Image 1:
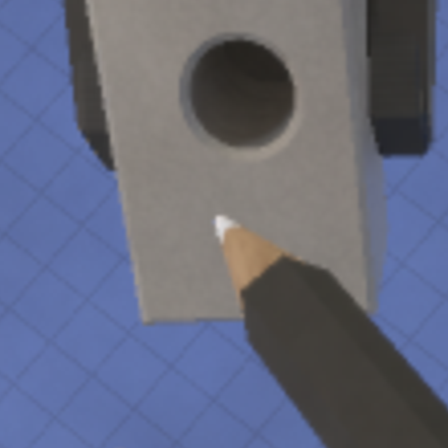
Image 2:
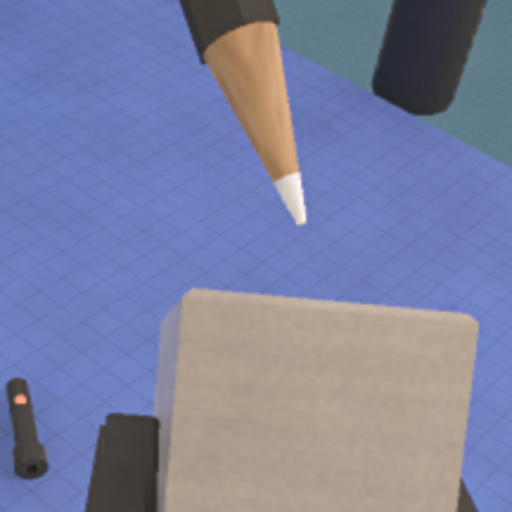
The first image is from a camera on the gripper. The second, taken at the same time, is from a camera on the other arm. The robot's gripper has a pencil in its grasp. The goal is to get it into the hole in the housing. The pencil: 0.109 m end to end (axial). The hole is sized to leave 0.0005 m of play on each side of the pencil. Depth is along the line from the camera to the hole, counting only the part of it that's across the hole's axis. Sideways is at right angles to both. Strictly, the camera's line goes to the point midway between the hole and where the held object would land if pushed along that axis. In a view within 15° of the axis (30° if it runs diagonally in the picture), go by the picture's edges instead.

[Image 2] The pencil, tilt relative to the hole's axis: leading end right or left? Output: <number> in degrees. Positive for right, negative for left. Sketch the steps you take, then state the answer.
Leading end at [302, 223]
20 mm back along its center line: [244, 57]
If it were straight, that would be at [320, 43]
The difference has a component of 74.0 px left
At about 8.84 px/mm, that's 74.0 / 8.84 = 8.4 mm
Its tail end leans asin(8.4 / 20) = 25° that way, so its leading end points right
Answer: 25
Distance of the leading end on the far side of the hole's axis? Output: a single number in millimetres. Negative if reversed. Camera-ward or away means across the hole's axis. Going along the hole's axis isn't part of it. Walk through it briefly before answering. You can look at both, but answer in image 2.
Image 2: leading end at [302, 223], hole at [287, 310]
Image 1: leading end at [219, 219], hole at [241, 98]
Let g be the gap along the axis, d the offset away from image 2's camera, and s the offset to the right in image 2
s ≈ 0.7 mm
In image 2 it looks 10.0 mm out along the axis: 1.0 g - 0.08 d = 10.0
In image 1 it looks 11.9 mm out along the axis: 0.3 g + 0.9 d + 0.32 s = 11.9
Solving: g = 10.8 mm, d = 9.4 mm
Answer: 9.4
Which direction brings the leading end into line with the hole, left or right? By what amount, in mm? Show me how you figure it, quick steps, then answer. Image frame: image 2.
Leading end at [302, 223], hole at [287, 310]
Gap along the axis ≈ 10.7 mm
Pushed straight in, it lands at [292, 317]
Its miss has a component of 6.1 px right
Scale that way ≈ 9.0 px/mm
Offset = 6.1 / 9.0 = 0.7 mm
Answer: 0.7 mm left
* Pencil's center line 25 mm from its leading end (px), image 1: [299, 320]
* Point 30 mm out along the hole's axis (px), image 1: [203, 192]
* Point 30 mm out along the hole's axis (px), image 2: [316, 19]
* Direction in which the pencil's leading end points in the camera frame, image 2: [0.33, 0.94, 0.05]
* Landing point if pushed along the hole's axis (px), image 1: [232, 185]
